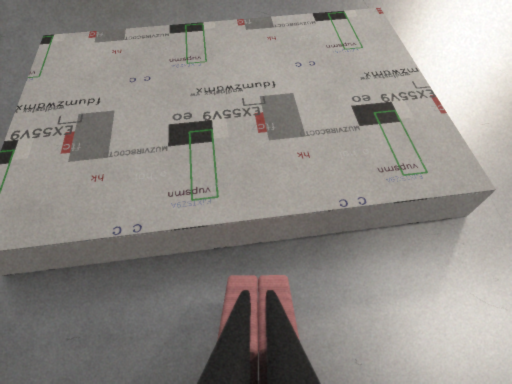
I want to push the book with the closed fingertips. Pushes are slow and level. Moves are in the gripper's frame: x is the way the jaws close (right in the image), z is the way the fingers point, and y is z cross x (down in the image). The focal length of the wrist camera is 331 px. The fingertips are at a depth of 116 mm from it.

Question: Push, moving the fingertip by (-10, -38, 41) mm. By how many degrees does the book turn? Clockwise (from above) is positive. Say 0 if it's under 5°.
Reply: 0
